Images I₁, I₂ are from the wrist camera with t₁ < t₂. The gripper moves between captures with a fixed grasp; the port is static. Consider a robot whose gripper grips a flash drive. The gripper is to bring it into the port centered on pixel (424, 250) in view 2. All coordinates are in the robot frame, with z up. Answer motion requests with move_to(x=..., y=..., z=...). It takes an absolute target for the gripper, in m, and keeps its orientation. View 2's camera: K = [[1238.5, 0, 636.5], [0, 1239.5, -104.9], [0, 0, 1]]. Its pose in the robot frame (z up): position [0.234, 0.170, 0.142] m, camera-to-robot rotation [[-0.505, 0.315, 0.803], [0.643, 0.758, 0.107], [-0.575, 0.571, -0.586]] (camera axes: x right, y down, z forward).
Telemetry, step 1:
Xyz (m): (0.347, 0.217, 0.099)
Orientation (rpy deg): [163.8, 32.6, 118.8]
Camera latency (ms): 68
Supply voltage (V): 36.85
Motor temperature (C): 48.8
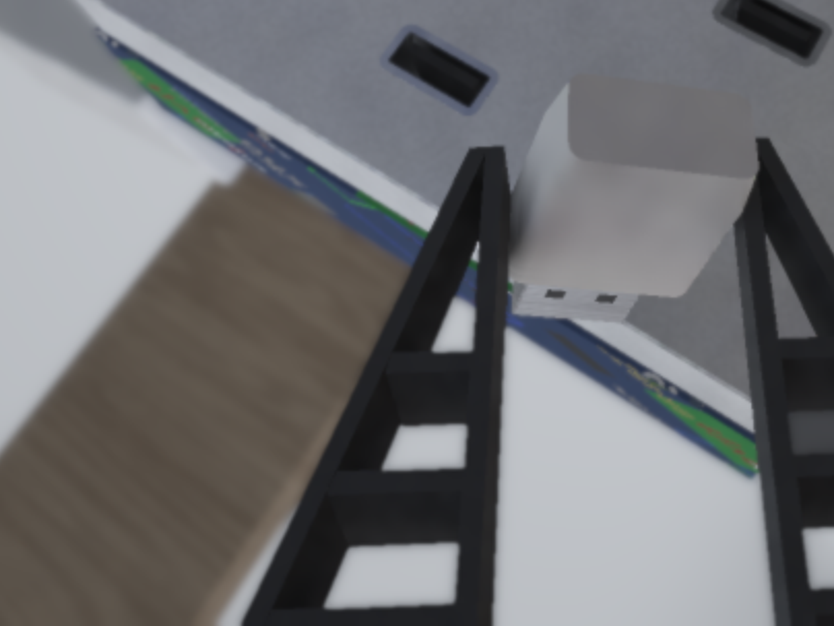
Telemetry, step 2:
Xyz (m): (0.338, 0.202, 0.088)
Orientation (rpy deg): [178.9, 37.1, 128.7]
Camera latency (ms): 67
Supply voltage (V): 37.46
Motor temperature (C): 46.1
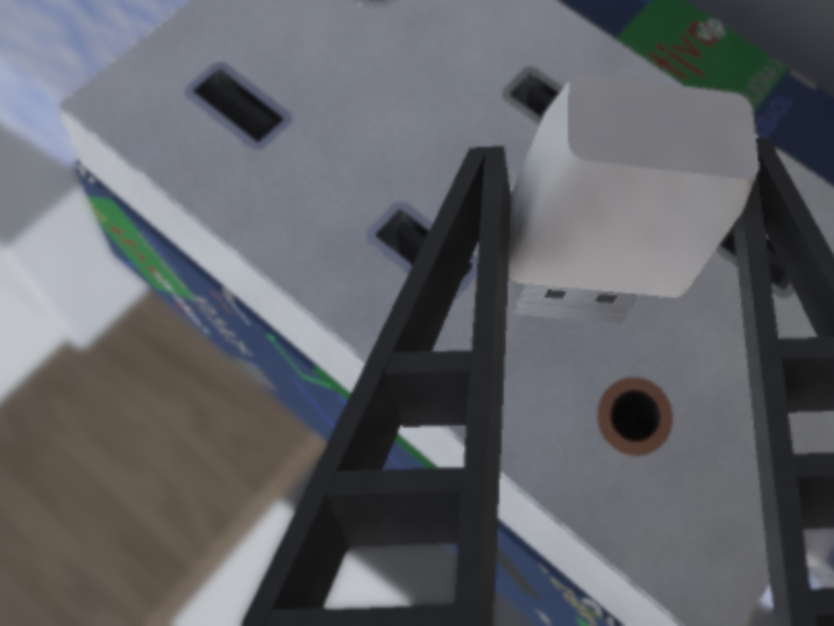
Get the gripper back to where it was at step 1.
move_to(x=0.347, y=0.217, z=0.099)
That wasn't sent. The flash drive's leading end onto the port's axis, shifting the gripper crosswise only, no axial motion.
move_to(x=0.348, y=0.184, z=0.087)
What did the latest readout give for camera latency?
67 ms
